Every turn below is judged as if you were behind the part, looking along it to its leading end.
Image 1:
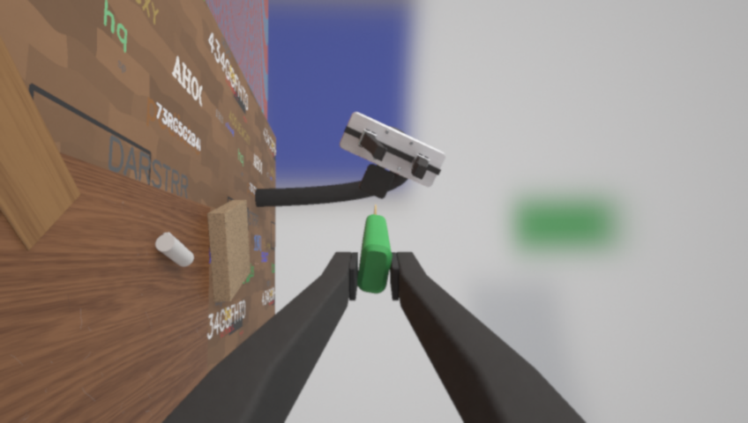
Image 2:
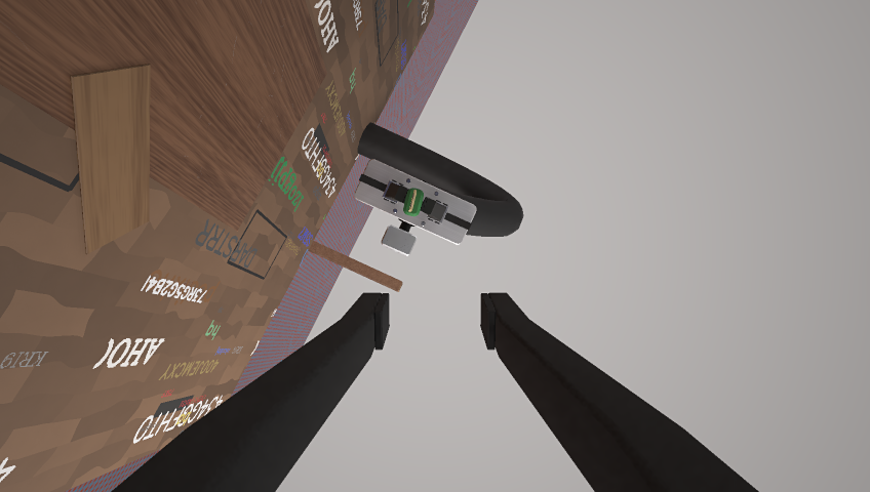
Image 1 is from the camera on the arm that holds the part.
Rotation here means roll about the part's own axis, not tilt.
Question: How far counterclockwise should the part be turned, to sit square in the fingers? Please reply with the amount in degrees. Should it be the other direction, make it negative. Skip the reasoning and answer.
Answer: 10
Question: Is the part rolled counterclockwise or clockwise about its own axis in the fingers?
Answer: clockwise
